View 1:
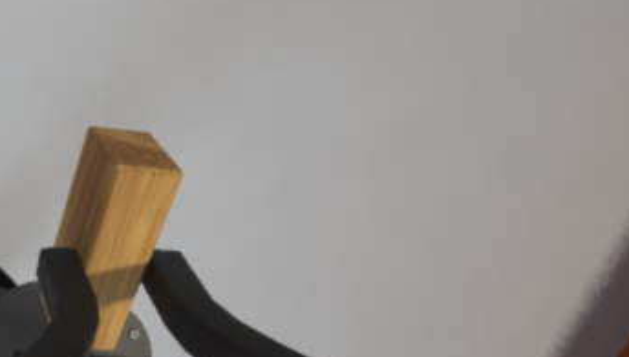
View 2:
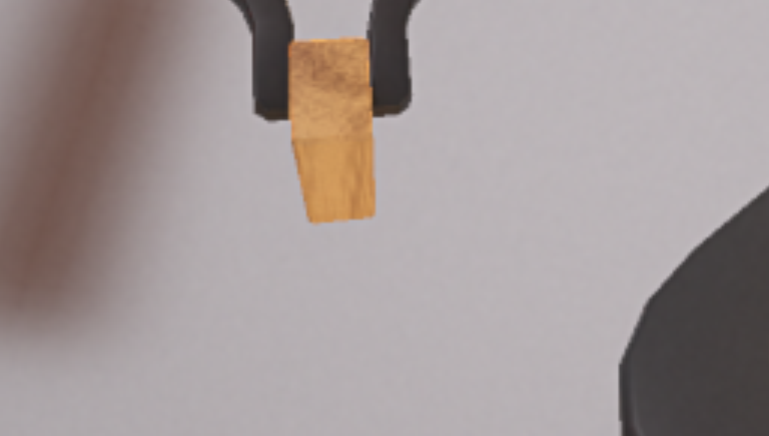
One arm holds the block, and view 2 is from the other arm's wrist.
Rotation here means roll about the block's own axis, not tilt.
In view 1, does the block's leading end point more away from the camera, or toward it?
Away
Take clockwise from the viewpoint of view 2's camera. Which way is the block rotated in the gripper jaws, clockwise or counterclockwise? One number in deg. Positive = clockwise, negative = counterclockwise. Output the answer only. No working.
-4.8
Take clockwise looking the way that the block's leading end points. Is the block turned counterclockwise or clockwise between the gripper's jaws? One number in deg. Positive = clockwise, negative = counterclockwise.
4.8
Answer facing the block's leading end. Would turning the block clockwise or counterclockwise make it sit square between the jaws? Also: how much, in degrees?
4.8° clockwise
